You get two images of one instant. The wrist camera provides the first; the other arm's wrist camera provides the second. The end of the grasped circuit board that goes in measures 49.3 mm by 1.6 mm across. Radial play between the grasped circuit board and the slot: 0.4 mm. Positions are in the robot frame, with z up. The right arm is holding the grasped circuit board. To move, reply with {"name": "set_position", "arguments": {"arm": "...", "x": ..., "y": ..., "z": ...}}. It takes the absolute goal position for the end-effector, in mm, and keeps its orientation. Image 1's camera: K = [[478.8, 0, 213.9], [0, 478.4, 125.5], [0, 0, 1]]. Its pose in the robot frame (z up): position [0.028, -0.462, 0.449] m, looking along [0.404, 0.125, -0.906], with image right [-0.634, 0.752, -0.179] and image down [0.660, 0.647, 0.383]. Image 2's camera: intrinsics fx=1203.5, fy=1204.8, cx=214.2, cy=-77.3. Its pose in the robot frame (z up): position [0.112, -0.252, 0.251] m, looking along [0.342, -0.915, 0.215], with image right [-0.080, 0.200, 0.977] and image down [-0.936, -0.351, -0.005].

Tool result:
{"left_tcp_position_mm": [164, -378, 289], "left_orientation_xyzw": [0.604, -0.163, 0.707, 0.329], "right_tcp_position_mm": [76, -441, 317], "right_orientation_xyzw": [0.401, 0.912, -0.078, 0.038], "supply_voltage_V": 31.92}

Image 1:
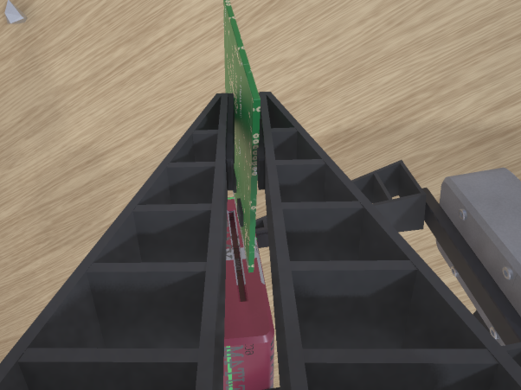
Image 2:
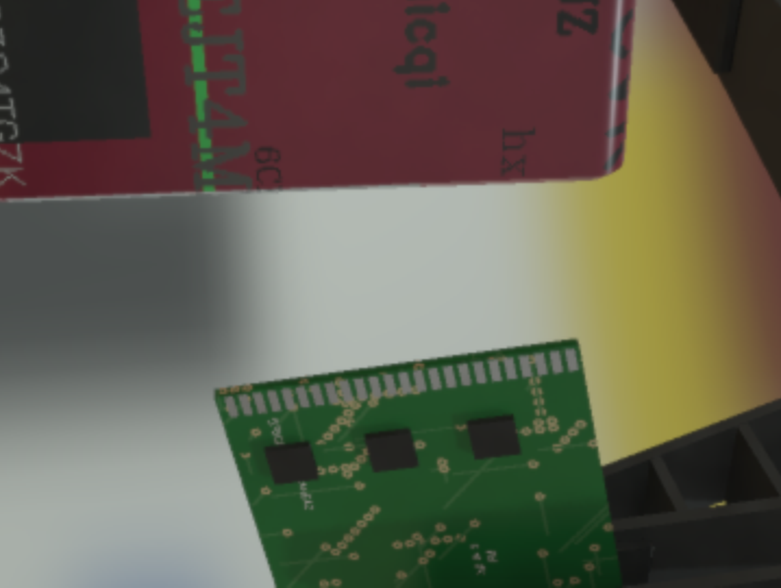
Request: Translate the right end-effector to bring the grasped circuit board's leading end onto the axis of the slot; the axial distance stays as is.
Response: {"name": "set_position", "arguments": {"arm": "right", "x": 77, "y": -445, "z": 303}}
